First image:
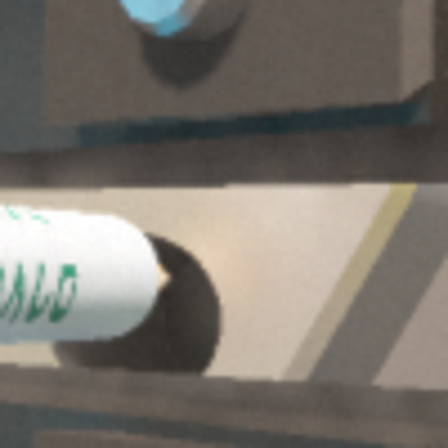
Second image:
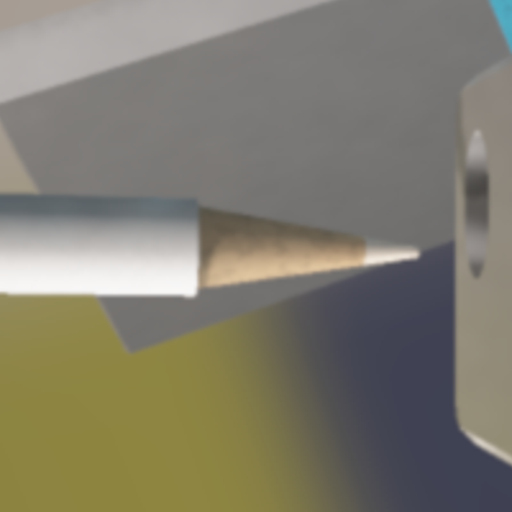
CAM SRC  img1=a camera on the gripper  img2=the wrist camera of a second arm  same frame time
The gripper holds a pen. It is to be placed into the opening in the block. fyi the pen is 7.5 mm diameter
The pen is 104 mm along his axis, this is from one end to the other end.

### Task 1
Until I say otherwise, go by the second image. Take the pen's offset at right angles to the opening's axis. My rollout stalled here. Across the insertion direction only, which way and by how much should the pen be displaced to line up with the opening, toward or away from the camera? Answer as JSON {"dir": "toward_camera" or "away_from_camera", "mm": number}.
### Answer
{"dir": "toward_camera", "mm": 0.9}
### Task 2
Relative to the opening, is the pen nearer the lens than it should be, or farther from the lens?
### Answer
Farther
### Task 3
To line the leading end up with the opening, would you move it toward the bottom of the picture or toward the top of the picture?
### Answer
Up
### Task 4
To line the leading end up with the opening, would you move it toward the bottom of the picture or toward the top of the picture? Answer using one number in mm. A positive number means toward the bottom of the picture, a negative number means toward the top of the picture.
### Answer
-3.8
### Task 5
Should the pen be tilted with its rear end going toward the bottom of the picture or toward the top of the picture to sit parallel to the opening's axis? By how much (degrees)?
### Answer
1 degree down
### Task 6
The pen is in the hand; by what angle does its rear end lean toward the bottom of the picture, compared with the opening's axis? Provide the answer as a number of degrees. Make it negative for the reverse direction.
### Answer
-1
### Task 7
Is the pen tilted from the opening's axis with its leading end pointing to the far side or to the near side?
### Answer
Far side
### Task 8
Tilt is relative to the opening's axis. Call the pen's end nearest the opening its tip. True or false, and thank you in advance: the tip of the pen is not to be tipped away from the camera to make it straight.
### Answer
True
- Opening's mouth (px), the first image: [133, 320]
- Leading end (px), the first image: [161, 278]
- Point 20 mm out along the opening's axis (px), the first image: [72, 323]
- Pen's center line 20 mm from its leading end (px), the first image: [87, 277]
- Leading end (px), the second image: [417, 252]
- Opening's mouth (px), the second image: [476, 204]
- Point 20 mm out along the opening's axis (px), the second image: [222, 202]
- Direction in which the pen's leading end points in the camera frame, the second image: [0.95, 0.02, 0.31]
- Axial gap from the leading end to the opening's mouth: 4.6 mm
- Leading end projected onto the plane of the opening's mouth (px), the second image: [474, 252]
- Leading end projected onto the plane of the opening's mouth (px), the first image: [174, 278]
